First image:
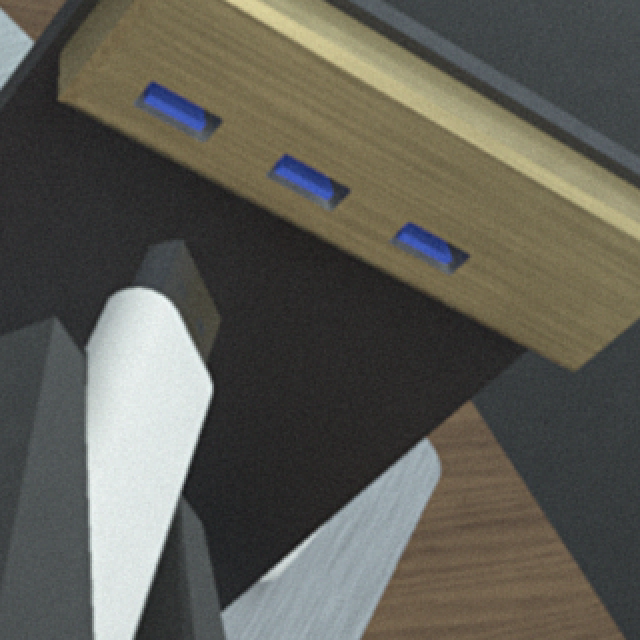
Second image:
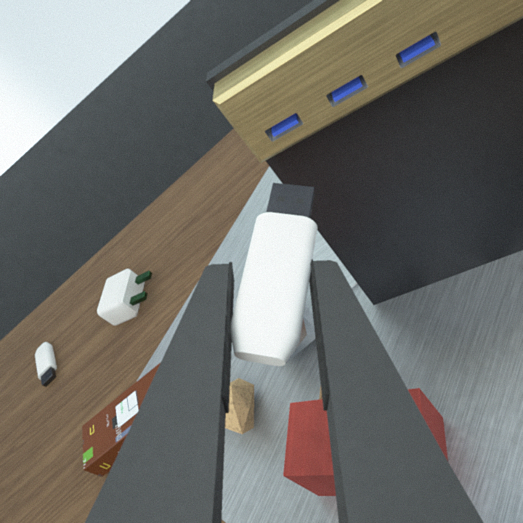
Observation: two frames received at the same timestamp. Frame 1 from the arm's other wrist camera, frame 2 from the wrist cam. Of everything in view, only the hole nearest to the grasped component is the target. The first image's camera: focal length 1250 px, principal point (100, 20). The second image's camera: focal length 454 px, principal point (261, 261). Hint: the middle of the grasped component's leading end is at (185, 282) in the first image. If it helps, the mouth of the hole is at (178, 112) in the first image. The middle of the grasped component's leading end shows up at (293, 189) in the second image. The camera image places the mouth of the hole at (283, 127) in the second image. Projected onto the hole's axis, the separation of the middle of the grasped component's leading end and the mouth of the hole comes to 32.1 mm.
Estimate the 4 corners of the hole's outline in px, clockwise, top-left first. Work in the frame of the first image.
(151, 79), (225, 120), (204, 143), (131, 104)
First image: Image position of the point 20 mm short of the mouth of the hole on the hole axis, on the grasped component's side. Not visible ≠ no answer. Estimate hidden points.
(186, 204)
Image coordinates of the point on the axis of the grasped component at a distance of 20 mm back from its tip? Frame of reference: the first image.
(140, 396)
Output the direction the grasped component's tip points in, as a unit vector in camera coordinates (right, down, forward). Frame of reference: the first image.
[0.30, -0.42, 0.86]
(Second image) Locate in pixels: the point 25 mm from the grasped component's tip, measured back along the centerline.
(278, 263)
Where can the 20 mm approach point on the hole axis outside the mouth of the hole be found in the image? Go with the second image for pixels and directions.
(287, 161)
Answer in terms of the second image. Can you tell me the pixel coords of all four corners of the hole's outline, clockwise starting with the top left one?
(264, 131), (296, 112), (303, 123), (271, 142)
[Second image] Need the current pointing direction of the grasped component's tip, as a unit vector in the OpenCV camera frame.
[0.19, -0.85, 0.50]
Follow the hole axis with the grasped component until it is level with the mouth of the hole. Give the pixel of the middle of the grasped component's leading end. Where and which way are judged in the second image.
(287, 131)
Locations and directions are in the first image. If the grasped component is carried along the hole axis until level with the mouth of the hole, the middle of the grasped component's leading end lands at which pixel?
(173, 122)
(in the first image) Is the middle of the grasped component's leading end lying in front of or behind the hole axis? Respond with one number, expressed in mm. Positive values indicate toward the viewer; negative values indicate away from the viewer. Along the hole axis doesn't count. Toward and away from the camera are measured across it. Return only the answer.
-2
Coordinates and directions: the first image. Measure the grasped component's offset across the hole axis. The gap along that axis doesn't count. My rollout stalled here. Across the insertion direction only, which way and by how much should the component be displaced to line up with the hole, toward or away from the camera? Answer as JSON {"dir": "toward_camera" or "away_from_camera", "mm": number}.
{"dir": "toward_camera", "mm": 2}
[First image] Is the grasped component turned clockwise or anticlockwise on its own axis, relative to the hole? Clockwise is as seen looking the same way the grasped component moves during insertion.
Clockwise
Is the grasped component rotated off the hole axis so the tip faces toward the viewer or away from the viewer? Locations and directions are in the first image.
Away
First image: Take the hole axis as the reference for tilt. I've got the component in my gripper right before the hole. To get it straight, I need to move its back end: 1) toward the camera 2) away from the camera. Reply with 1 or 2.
2
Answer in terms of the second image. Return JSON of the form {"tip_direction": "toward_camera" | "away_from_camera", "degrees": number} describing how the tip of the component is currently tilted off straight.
{"tip_direction": "toward_camera", "degrees": 12}
